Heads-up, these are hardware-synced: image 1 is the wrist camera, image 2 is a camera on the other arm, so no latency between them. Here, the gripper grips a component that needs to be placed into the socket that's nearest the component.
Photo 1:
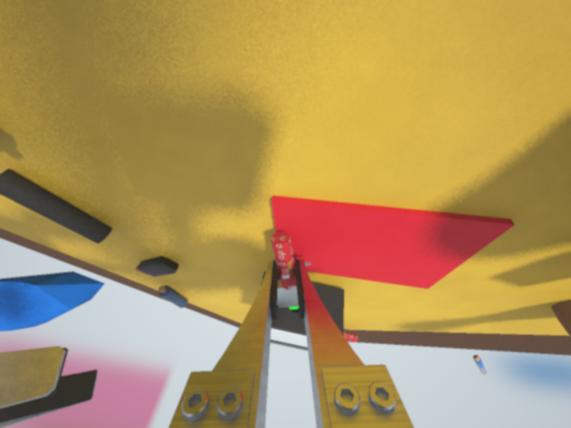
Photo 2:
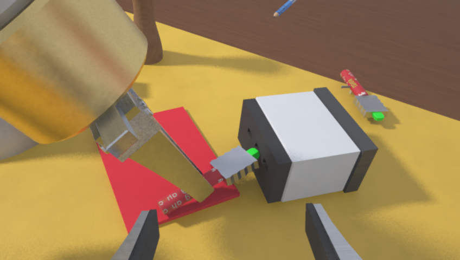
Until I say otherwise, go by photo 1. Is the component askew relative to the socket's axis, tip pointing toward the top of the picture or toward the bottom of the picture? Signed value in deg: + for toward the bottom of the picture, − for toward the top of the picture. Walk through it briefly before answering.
Tip at (293, 307)
50 mm back along its center line: (284, 259)
If it were straight, that would be at (311, 281)
The difference has a component of 23.1 px toward the top of the picture
At about 1.86 px/mm, that's 23.1 / 1.86 = 12.4 mm
Its tail end leans asin(12.4 / 50) = 14° that way, so its tip points toward the bottom of the picture
Answer: 14

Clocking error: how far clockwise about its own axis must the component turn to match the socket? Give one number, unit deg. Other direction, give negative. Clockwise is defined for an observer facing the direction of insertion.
11

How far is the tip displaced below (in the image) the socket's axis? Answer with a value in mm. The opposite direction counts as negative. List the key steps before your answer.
Tip at (293, 307), socket at (296, 309)
Gap along the axis ≈ 1.2 mm
Pushed straight in, it lands at (293, 307)
Its miss has a component of 1.4 px toward the top of the picture
Scale that way ≈ 1.56 px/mm
Offset = 1.4 / 1.56 = 0.9 mm
Answer: -0.9

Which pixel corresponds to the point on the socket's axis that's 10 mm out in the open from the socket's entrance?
(299, 305)

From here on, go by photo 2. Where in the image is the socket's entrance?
(257, 147)

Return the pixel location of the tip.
(256, 151)

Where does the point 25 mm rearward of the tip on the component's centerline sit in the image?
(223, 171)

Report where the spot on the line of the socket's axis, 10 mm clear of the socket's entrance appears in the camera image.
(242, 150)

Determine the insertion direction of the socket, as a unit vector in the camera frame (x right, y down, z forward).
[0.95, -0.12, 0.28]

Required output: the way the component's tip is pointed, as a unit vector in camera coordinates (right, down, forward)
[0.82, -0.46, 0.34]

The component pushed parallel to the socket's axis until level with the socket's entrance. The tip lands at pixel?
(258, 151)
